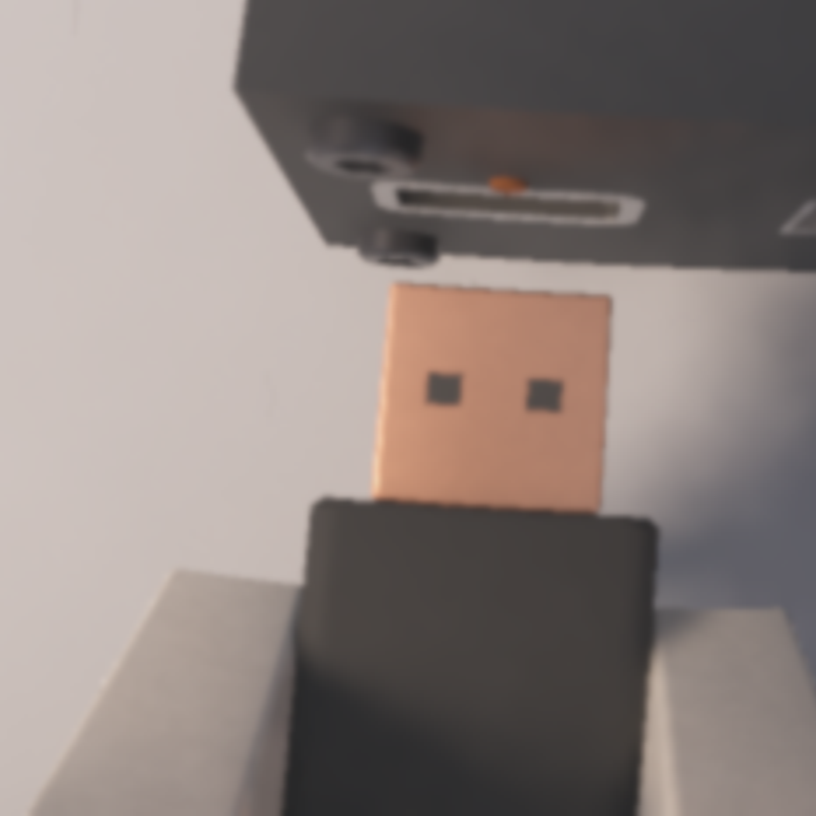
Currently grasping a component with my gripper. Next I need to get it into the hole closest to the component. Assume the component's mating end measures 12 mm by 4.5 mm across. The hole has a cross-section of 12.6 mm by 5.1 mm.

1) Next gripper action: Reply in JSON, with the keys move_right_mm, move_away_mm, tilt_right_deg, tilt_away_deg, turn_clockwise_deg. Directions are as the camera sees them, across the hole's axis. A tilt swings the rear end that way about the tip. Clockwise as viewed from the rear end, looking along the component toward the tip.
{"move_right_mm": 0.0, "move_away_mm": 0.0, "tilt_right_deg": 0, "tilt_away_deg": 0, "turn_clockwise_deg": 0}

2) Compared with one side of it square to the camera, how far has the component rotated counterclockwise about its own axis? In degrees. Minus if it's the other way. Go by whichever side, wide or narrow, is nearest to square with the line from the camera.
0

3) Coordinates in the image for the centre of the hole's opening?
[507, 204]

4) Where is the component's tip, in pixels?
[501, 294]

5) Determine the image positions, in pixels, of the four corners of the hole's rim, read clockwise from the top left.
[392, 186], [624, 200], [615, 219], [398, 206]

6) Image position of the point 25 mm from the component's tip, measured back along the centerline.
[466, 740]

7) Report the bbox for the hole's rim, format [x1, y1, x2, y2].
[392, 186, 624, 219]

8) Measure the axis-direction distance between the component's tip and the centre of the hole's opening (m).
0.0052 m

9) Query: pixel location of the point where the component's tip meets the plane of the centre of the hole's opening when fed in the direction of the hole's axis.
[507, 204]

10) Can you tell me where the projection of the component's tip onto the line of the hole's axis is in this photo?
[501, 294]
